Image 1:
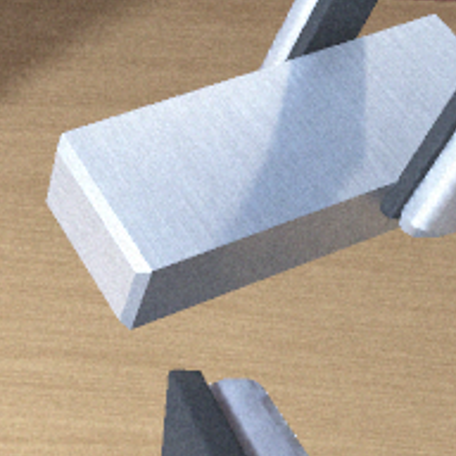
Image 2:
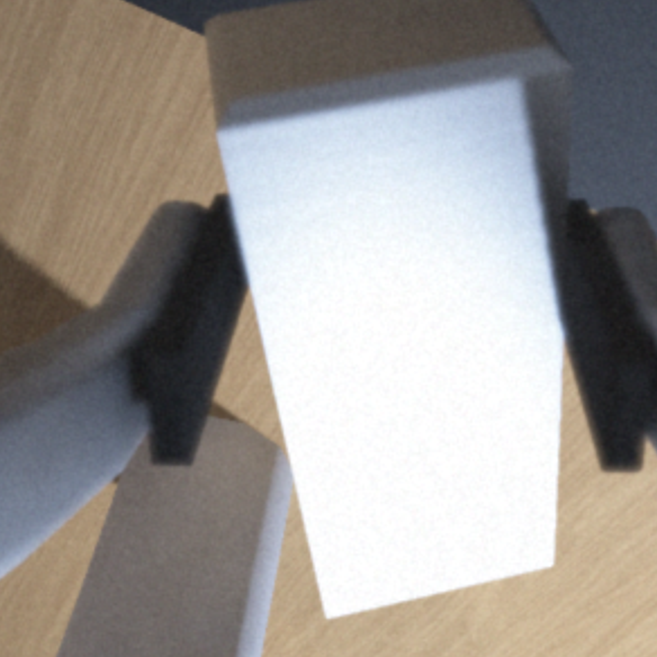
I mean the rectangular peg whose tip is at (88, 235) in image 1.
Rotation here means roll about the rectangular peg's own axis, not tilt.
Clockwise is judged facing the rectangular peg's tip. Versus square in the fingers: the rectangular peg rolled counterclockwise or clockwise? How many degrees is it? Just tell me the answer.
clockwise, 12.3°
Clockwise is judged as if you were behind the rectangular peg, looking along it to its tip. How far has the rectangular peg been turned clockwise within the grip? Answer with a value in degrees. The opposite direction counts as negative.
-12.3
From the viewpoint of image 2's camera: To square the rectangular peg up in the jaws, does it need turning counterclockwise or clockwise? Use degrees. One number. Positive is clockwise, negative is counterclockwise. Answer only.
12.3
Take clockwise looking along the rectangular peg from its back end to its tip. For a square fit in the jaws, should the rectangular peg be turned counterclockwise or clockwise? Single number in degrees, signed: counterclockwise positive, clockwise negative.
-12.3
